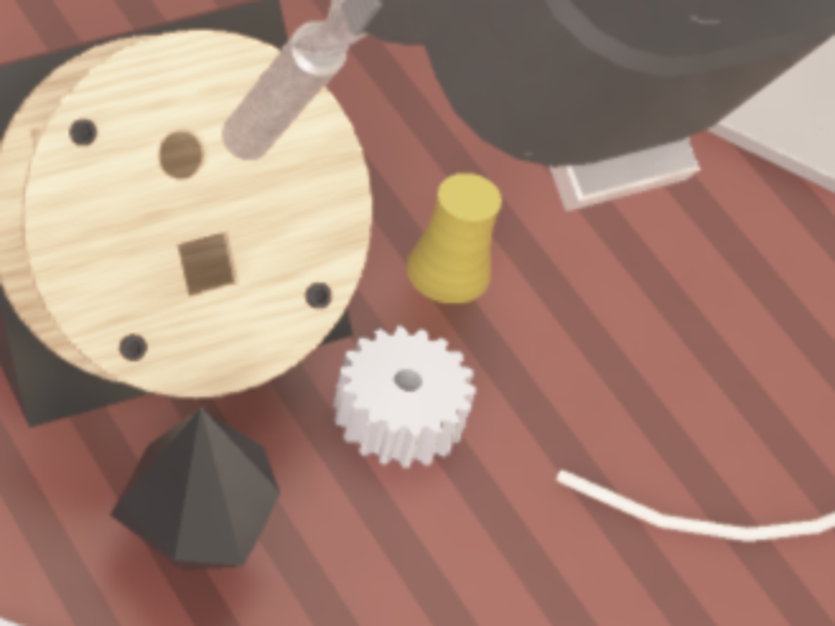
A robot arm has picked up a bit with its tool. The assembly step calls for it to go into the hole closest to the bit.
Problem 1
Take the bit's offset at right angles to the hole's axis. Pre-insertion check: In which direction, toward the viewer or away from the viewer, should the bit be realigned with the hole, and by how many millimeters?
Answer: Away from the viewer, 1.6 mm
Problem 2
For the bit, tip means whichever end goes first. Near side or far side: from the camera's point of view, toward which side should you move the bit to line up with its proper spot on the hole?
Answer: Far side
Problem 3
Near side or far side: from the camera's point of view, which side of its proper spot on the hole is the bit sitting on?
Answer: Near side
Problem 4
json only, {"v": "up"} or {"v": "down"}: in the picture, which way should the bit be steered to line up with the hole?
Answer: {"v": "down"}
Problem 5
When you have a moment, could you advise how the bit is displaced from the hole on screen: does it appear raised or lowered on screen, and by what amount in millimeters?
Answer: Raised, 4.0 mm
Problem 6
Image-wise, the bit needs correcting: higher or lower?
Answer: Lower
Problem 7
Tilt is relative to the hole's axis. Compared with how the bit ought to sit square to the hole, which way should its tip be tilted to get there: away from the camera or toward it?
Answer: Toward it
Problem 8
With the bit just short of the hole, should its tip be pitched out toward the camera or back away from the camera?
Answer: Out toward the camera
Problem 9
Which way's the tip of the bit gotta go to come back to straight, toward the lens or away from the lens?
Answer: Toward
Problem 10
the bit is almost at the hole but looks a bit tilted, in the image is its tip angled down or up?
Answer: its tip is angled down.
